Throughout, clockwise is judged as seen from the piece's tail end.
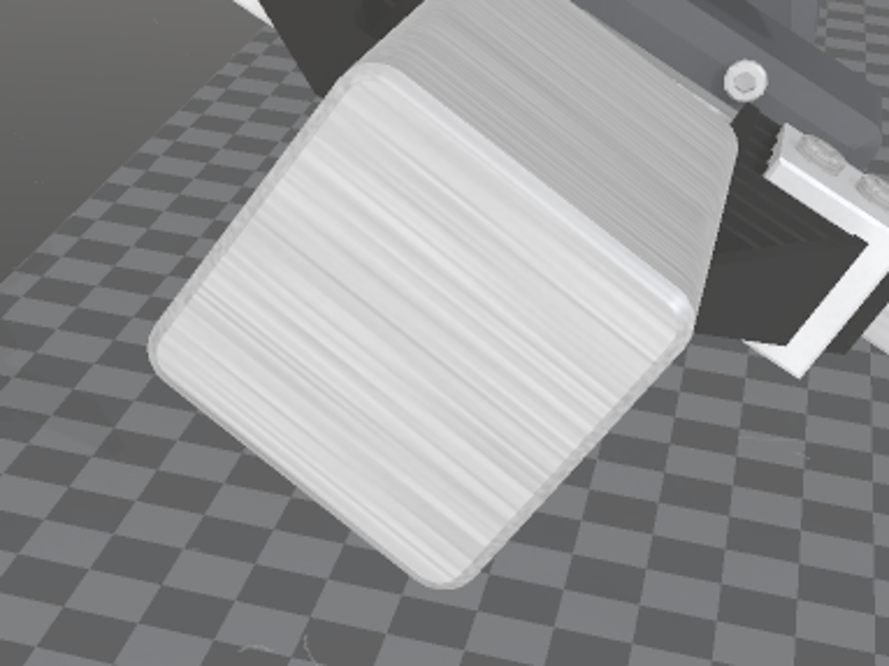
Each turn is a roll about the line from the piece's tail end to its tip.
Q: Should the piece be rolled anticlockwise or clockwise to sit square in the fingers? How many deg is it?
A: Clockwise, 4 degrees
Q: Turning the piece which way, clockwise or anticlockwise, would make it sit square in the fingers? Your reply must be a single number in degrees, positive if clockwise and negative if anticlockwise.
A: 4
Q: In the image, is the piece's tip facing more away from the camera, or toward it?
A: Toward
